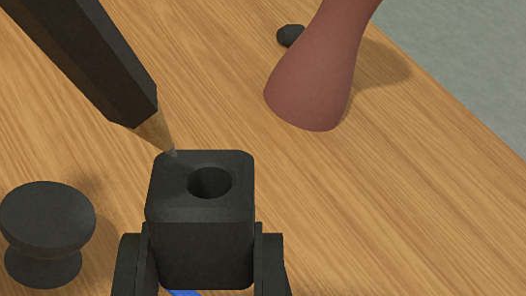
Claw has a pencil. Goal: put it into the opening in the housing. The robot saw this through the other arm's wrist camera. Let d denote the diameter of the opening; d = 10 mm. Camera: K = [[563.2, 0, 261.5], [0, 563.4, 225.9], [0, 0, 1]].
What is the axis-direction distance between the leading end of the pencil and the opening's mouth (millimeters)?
9.8 mm
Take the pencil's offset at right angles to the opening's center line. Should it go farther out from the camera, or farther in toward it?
Farther out from the camera, 2.7 mm.
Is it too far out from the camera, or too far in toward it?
Too far in toward the camera, 2.7 mm.
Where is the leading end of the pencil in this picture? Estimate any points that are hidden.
[175, 155]
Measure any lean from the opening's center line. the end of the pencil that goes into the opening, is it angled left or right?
right
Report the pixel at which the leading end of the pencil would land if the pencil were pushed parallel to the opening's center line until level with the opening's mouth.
[180, 192]
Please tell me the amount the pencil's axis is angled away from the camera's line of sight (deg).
31°
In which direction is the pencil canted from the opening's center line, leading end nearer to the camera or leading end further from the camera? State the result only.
Further
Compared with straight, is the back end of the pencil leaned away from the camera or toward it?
Toward the camera
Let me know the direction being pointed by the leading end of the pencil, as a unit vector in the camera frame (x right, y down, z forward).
[0.18, 0.29, 0.94]
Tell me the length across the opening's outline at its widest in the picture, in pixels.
48 px
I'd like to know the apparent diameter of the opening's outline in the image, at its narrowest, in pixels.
32 px
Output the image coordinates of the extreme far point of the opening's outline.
[206, 164]
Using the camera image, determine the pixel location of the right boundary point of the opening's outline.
[232, 177]
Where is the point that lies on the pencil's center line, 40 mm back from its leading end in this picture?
[70, 26]
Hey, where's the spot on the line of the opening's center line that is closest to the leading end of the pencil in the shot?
[205, 143]
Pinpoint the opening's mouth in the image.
[208, 180]
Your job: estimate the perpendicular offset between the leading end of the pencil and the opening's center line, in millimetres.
6.7 mm
